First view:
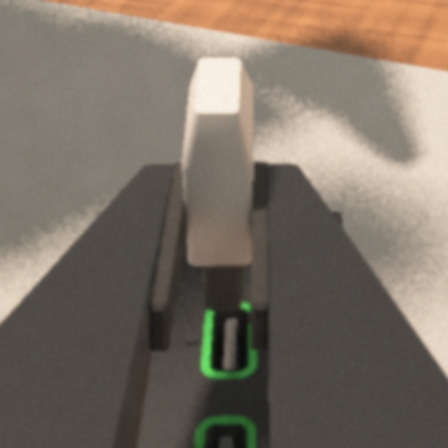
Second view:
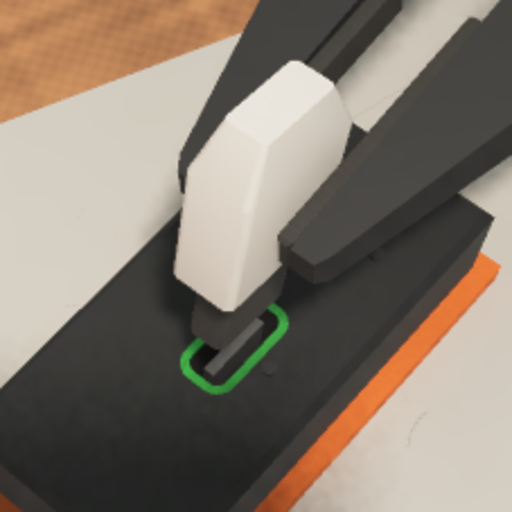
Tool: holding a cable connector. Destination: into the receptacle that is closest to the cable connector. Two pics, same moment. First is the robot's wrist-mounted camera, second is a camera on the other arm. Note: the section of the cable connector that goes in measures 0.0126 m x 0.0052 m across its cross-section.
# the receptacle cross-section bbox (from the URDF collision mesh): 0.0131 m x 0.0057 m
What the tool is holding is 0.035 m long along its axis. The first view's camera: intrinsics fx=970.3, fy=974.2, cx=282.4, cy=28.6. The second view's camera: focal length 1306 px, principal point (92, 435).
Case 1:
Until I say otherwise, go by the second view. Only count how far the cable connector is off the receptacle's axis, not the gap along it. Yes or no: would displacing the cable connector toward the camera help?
No

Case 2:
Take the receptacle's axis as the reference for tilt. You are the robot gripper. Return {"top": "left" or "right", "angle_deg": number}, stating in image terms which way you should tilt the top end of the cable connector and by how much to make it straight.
{"top": "left", "angle_deg": 2.7}

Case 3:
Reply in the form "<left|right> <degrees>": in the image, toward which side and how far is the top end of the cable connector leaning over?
right 2.7

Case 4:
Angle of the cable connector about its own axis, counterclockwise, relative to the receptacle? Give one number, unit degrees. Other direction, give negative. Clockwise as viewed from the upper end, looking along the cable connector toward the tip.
0.1

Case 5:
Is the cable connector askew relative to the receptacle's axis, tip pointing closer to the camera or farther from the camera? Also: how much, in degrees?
7.3° closer

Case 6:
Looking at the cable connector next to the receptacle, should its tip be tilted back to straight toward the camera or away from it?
Its tip should be tilted back away from the camera.
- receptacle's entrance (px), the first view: (230, 339)
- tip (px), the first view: (224, 278)
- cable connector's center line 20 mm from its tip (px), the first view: (221, 173)
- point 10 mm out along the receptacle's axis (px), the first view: (227, 285)
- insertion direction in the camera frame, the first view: [0.02, 0.90, 0.44]
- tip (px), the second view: (236, 310)
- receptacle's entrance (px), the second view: (234, 342)
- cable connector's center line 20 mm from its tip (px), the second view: (259, 200)
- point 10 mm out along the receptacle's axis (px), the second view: (239, 304)
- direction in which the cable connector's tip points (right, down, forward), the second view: [-0.03, 0.50, 0.86]
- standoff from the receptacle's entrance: 10.4 mm
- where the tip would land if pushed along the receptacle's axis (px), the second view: (231, 350)
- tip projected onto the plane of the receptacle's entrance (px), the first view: (228, 333)

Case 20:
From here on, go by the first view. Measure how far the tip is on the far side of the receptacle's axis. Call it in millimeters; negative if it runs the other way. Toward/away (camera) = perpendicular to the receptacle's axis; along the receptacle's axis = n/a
1.1

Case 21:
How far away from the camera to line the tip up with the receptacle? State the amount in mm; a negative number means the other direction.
-1.1
